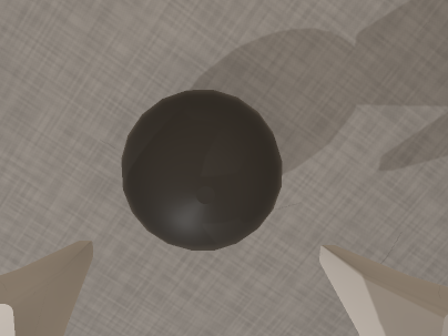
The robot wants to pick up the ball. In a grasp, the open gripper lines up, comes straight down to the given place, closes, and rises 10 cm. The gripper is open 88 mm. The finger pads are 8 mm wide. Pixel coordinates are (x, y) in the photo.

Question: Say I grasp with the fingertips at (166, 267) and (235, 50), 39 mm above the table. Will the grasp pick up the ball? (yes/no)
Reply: yes
